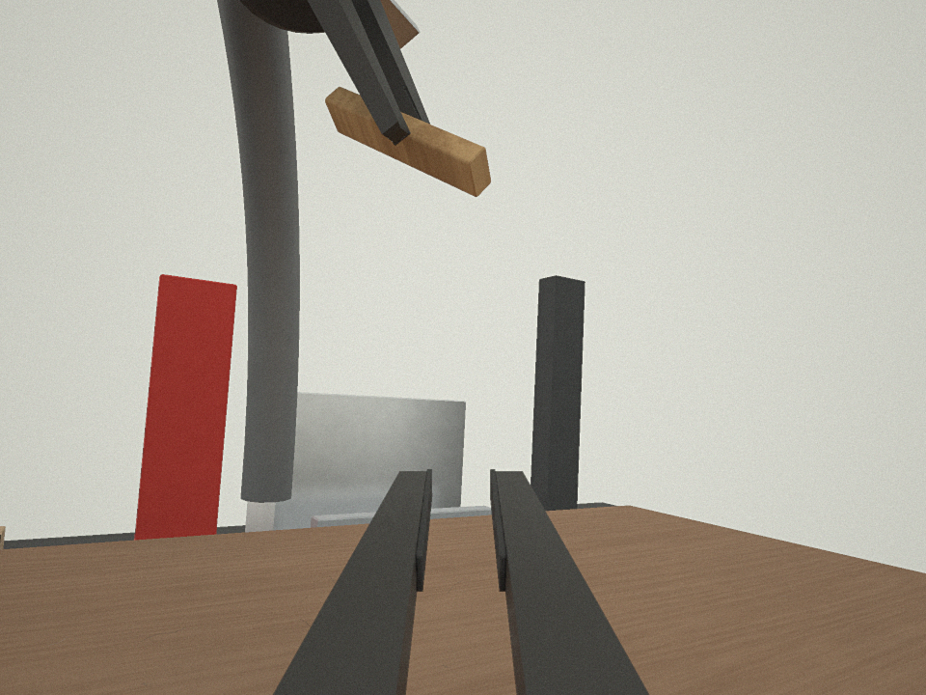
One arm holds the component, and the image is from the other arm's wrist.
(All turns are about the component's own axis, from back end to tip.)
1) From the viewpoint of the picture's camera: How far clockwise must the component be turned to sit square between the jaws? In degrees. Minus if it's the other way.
-28.8
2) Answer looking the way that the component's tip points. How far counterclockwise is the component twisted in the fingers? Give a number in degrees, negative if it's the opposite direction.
28.8
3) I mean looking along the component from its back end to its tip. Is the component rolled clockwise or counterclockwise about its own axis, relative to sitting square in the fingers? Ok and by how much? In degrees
Counterclockwise, 28.8 degrees
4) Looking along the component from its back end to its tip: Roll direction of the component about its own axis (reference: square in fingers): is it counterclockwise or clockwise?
Counterclockwise
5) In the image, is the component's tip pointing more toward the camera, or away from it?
Toward
